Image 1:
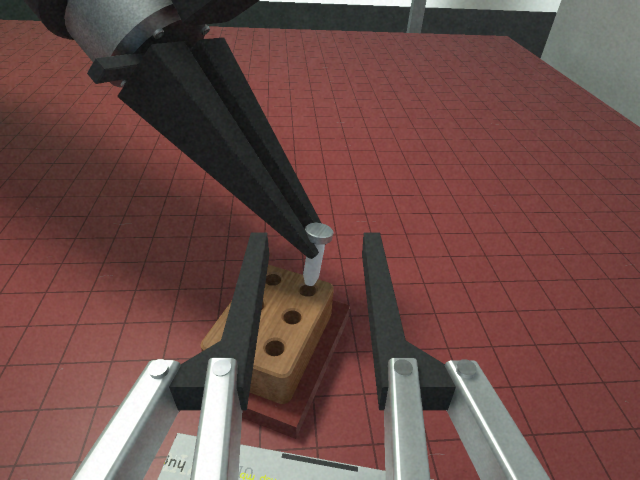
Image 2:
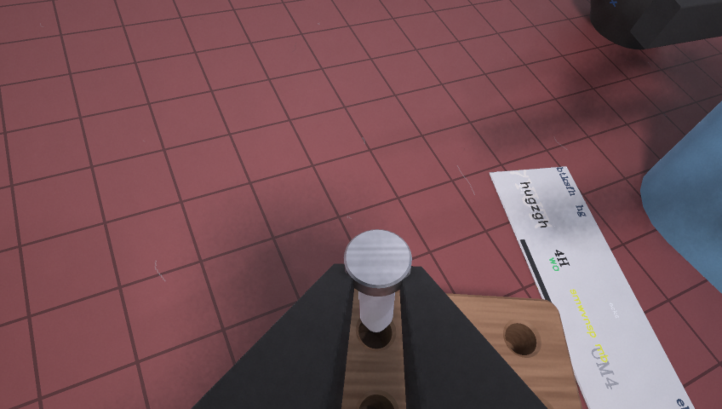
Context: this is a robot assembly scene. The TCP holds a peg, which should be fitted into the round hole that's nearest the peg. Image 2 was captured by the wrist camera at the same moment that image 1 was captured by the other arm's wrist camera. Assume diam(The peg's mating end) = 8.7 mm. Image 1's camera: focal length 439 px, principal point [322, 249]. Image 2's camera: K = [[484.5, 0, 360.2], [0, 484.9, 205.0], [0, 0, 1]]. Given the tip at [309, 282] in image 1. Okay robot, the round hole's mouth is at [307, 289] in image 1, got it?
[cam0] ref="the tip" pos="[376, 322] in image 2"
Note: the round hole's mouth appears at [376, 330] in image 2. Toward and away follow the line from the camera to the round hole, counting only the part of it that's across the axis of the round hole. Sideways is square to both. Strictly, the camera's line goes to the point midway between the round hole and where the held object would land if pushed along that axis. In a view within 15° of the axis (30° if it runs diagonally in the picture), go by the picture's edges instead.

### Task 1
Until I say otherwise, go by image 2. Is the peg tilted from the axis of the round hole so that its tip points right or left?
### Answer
Right
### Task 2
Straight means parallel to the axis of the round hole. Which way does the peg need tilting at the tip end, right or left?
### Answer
Left
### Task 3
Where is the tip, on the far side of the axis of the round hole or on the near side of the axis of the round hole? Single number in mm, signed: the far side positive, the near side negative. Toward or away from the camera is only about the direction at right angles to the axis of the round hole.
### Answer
0.3
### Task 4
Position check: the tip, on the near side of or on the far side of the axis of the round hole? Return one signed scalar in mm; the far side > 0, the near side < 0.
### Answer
0.3
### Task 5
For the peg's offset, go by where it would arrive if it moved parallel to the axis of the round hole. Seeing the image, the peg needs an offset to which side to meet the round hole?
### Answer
The right
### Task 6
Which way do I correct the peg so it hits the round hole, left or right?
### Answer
right
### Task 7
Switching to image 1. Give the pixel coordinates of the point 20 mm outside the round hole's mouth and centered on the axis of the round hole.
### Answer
[308, 262]
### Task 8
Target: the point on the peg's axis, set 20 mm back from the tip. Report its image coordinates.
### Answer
[315, 252]
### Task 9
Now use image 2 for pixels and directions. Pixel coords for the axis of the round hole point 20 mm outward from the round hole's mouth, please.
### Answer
[390, 303]
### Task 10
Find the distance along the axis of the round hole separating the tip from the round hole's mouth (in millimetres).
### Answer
4.6
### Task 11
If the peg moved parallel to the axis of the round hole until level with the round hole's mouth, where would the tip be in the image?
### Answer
[373, 327]
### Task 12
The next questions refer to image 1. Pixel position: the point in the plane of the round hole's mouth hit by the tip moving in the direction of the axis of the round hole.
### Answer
[309, 288]
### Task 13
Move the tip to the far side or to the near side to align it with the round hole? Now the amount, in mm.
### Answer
0.5 mm to the near side
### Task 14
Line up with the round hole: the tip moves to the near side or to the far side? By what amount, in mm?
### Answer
0.5 mm to the near side
